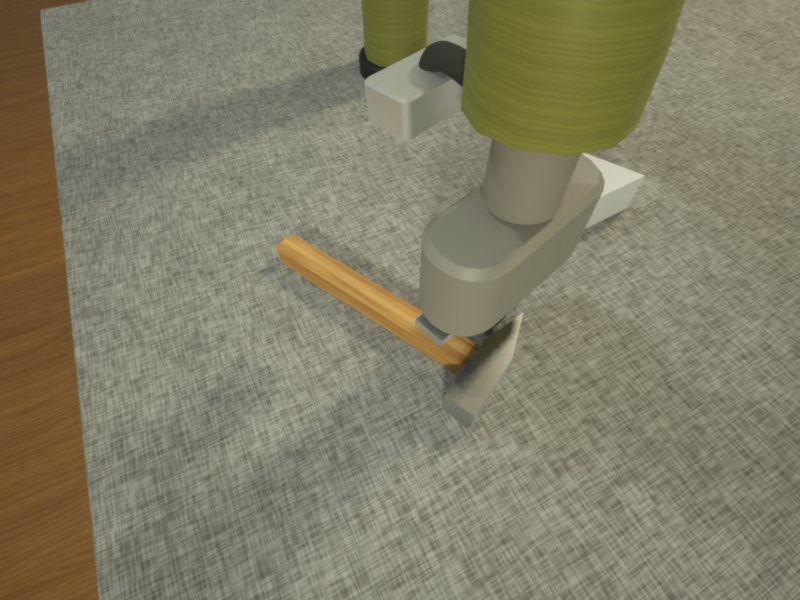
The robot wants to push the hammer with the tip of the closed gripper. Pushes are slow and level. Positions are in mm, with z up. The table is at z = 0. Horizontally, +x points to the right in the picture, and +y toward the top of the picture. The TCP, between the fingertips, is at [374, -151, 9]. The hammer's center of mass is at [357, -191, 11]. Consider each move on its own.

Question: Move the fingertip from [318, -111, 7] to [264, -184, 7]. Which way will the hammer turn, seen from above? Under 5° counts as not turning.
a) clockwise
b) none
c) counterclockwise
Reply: c

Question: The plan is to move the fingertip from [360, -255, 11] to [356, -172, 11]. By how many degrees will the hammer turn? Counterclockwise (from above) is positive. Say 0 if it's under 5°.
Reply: -13

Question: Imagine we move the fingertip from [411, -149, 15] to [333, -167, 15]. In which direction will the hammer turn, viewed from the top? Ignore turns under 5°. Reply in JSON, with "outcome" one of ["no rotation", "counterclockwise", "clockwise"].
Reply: {"outcome": "counterclockwise"}

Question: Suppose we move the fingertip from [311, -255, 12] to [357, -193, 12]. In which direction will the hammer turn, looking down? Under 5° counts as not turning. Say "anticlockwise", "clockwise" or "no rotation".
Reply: no rotation

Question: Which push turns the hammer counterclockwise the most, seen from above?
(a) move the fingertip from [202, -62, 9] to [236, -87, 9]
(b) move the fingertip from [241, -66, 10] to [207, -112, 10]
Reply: (b)

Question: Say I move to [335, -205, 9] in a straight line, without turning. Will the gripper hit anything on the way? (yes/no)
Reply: yes

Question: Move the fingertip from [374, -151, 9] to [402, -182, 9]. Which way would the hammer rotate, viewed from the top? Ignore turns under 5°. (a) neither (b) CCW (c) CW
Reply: c

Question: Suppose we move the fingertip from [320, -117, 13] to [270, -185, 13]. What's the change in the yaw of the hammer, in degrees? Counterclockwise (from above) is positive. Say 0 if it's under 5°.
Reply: 44

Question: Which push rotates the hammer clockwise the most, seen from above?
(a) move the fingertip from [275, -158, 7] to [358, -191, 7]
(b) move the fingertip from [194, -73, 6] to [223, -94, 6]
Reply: (a)
